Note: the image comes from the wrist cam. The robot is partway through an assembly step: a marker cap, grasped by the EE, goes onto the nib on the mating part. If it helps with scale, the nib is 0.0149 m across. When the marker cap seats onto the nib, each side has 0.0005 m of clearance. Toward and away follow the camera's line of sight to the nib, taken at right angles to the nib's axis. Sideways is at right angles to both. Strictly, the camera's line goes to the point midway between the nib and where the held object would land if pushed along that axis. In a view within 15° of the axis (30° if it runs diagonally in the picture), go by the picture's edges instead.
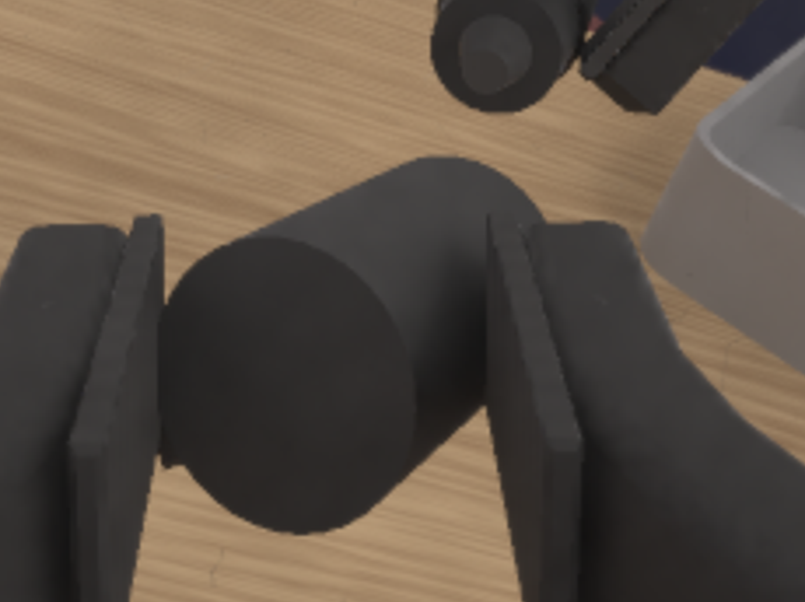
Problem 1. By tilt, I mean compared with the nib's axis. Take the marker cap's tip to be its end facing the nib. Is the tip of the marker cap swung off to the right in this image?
Yes.

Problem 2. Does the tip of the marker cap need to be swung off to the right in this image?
No.

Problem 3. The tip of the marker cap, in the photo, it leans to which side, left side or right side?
right

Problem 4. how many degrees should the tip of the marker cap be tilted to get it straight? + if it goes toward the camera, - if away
+5.2°

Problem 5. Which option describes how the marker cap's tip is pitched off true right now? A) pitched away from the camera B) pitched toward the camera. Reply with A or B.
A

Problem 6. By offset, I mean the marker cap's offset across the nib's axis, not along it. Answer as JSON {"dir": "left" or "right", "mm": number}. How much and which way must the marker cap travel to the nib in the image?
{"dir": "left", "mm": 4.3}

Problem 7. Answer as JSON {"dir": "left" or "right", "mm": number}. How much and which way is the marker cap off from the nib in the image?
{"dir": "right", "mm": 4.3}

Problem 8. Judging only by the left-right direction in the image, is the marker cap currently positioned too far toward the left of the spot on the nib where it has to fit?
No

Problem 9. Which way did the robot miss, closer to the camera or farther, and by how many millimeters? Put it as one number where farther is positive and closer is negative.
+3.9 mm
